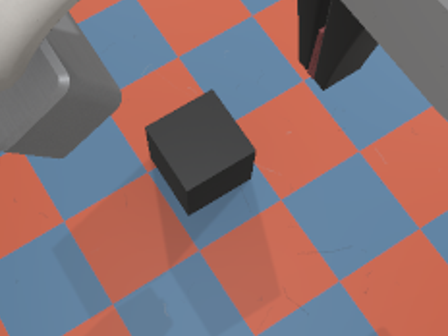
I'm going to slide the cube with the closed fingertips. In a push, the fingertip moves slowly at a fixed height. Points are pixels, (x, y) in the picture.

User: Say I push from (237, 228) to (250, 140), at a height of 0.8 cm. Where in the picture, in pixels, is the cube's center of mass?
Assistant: (200, 154)

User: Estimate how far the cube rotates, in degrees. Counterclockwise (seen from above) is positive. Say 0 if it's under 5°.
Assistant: 37
